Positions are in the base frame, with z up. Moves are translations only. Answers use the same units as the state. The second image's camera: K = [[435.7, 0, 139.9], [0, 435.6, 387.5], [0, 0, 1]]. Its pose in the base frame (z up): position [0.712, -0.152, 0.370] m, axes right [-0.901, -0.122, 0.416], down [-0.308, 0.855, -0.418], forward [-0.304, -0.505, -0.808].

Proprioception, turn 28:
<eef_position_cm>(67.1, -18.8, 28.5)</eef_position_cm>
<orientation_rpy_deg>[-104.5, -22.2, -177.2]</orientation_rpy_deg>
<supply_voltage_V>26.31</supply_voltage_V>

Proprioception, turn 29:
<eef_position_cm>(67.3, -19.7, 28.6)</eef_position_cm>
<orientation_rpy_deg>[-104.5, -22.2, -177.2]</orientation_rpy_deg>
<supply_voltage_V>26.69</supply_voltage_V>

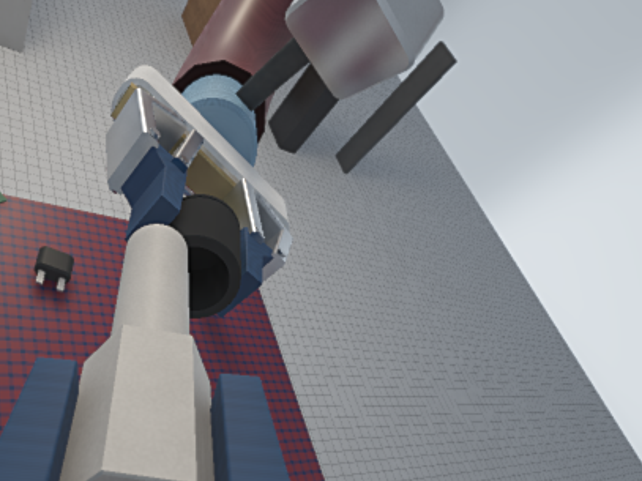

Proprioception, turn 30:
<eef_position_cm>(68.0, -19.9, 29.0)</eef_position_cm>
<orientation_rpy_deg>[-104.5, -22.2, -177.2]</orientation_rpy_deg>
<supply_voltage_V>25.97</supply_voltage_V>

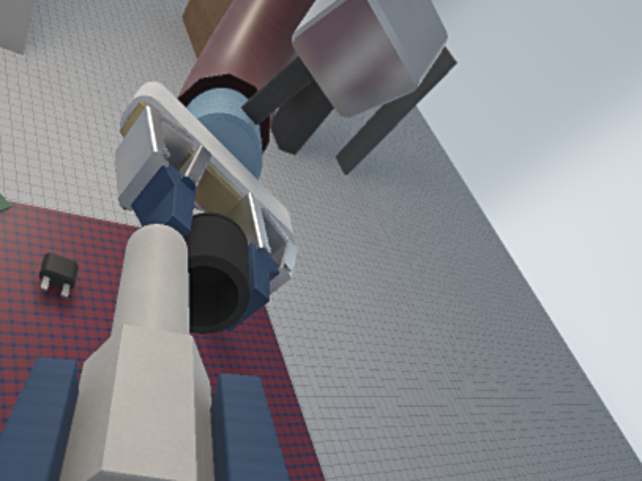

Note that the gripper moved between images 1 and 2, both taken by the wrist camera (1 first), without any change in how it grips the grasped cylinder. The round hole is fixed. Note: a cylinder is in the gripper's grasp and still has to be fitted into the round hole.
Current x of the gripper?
68.0
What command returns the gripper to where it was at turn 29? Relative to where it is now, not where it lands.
(-0.7, 0.2, -0.4)
